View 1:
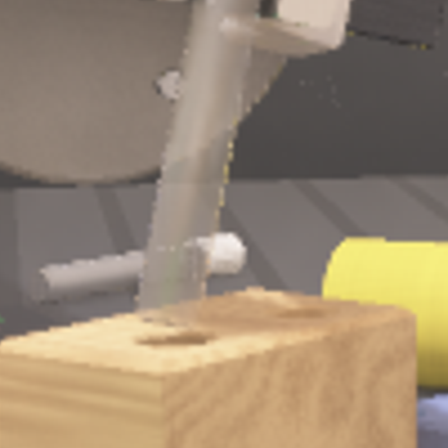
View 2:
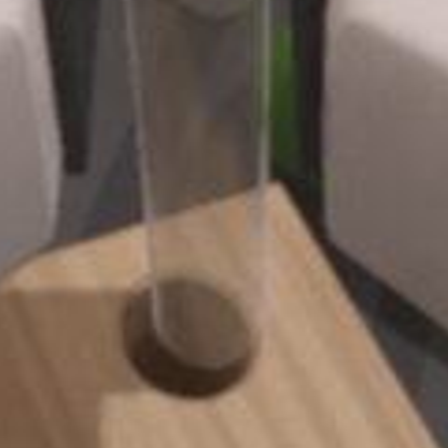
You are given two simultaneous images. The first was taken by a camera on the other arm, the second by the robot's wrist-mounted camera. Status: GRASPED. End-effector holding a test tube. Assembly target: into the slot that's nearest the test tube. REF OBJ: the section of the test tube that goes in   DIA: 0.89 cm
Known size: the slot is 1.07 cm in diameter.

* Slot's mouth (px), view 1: [175, 339]
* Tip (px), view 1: [165, 323]
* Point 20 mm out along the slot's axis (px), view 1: [171, 195]
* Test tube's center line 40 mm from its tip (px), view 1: [220, 37]
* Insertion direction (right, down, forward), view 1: [0.01, 0.97, 0.23]
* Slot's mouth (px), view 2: [188, 333]
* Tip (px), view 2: [211, 321]
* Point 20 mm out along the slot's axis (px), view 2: [242, 183]
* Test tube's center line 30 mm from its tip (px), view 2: [200, 69]
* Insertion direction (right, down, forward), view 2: [-0.19, 0.74, 0.65]
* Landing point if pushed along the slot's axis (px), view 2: [205, 336]
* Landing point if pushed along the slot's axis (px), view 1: [165, 339]
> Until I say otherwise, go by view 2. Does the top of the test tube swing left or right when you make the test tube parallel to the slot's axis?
Right
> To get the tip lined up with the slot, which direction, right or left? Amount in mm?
Left, 1.3 mm
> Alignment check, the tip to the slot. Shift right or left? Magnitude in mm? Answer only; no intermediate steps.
Left, 1.3 mm
